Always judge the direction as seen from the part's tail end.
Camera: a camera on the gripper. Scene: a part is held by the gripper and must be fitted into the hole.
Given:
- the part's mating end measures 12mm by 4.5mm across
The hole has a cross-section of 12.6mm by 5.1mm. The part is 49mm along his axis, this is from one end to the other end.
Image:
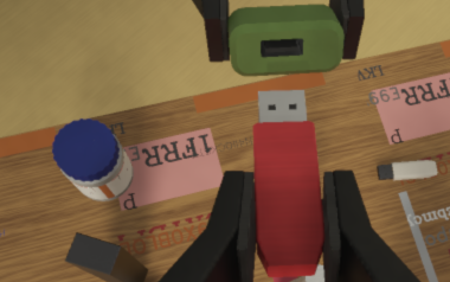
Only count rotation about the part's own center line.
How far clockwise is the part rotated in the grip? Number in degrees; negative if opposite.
2
